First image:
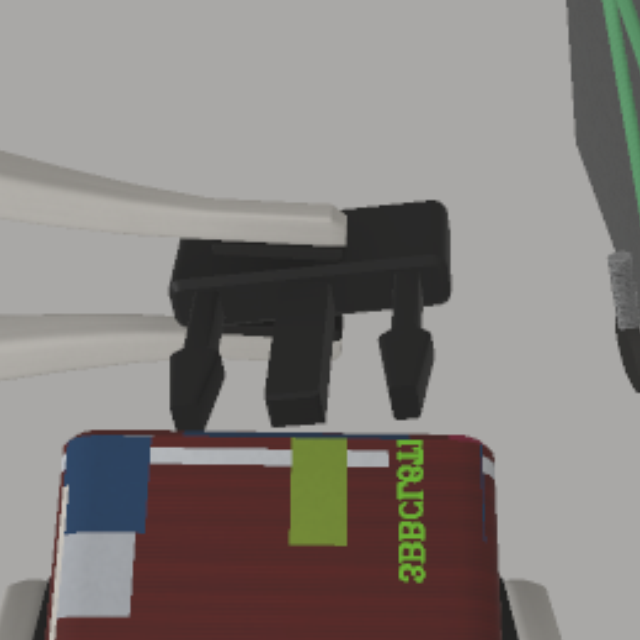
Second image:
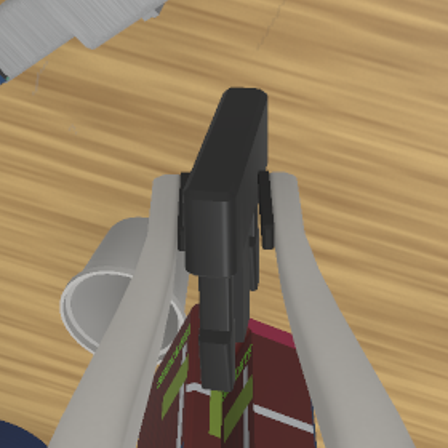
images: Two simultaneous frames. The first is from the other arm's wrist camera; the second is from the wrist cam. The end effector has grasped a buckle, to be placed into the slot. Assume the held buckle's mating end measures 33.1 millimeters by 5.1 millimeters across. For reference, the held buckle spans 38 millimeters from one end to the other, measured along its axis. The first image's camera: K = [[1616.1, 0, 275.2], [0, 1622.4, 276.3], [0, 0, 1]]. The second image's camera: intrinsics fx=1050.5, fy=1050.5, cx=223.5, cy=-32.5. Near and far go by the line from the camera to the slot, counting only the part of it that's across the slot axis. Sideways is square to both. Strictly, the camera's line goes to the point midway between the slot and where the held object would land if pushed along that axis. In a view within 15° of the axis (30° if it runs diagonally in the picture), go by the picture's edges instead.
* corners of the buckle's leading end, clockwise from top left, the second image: [232, 277], [259, 280], [232, 392], [200, 388]
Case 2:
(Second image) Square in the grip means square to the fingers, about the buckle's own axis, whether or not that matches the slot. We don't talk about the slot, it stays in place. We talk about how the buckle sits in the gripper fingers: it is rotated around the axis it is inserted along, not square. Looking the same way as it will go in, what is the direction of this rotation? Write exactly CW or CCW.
CW
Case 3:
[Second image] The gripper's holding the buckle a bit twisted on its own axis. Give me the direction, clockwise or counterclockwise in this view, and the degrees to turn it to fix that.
Counterclockwise, 11°
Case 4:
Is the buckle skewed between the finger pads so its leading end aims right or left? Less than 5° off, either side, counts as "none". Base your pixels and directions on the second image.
none
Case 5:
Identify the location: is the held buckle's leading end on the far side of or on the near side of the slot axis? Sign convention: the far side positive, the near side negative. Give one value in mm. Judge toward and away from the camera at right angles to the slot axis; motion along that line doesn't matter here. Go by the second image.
-3.0
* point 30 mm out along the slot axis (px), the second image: [313, 264]
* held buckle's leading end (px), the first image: [294, 412]
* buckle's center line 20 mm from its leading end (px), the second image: [230, 231]
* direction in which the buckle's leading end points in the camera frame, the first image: [-0.08, 0.58, -0.81]
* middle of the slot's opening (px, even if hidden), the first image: [297, 484]
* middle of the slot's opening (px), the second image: [237, 388]
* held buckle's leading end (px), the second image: [232, 330]
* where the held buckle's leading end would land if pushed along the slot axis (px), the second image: [204, 378]
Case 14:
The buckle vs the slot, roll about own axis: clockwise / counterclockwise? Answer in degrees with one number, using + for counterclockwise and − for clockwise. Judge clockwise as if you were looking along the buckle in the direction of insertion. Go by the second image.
-10
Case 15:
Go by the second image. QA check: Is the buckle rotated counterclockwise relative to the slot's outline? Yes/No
No
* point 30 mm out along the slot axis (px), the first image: [301, 251]
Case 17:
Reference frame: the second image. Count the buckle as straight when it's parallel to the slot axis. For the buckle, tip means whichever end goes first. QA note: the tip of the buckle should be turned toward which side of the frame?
Left
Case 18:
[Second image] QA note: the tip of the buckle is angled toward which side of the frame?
Right
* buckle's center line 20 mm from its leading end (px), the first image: [306, 312]
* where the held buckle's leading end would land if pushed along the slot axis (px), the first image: [292, 505]
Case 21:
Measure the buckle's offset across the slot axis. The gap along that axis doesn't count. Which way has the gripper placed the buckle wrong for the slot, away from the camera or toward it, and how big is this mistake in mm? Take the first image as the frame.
Away from the camera, 6.6 mm.
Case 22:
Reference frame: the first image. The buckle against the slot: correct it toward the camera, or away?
toward the camera
